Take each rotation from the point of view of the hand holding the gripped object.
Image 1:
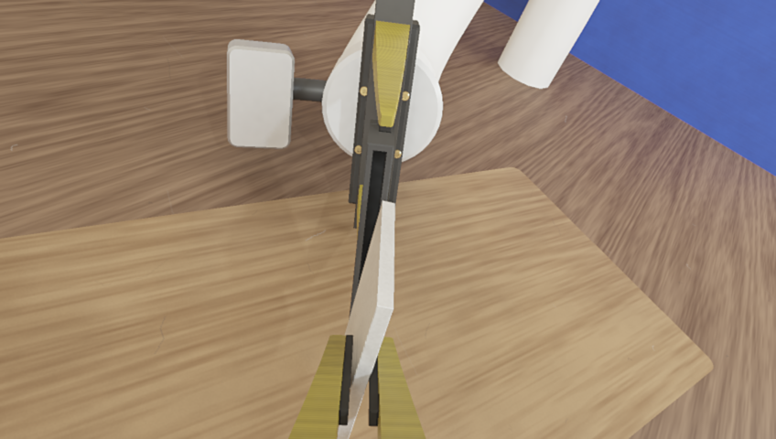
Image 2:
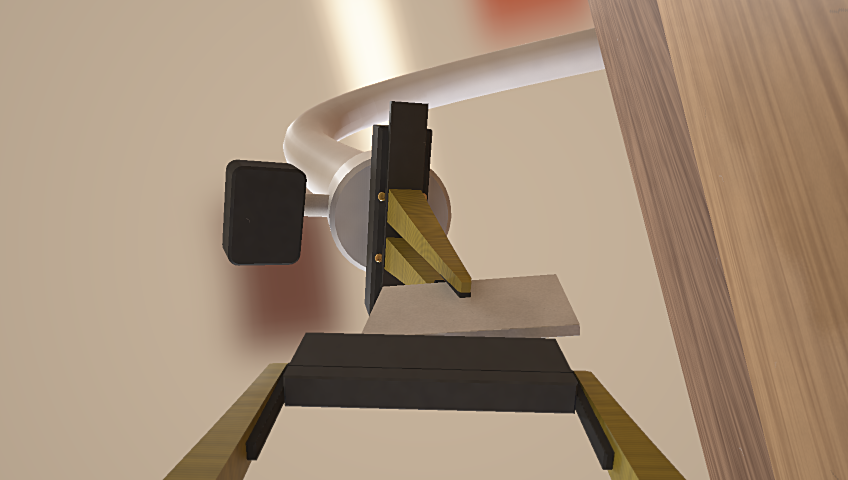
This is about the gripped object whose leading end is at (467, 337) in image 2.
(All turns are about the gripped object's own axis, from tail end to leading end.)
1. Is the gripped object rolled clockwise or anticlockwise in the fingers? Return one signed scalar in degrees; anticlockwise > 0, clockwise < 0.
-10

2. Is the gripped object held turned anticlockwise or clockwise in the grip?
clockwise

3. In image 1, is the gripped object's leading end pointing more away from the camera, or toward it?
away
